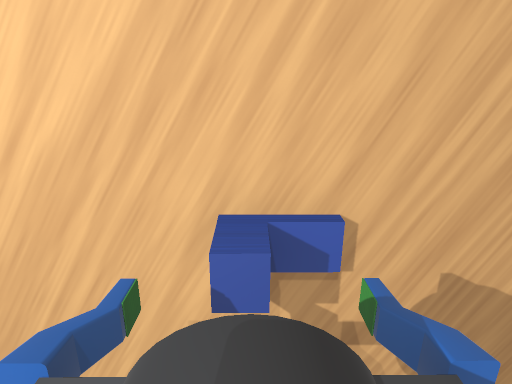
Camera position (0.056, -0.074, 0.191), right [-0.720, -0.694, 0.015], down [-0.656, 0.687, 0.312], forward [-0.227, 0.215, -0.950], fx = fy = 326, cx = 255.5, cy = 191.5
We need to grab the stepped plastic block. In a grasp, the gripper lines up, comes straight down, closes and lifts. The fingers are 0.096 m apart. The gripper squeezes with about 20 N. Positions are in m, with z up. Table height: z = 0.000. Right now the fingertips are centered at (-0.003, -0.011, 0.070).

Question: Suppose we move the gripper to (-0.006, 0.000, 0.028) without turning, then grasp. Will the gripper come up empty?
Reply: No.

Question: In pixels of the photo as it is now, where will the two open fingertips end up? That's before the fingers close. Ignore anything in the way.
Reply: (155, 264) and (325, 263)

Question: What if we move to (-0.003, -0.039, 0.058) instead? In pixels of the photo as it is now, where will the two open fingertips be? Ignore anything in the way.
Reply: (186, 239) and (398, 239)
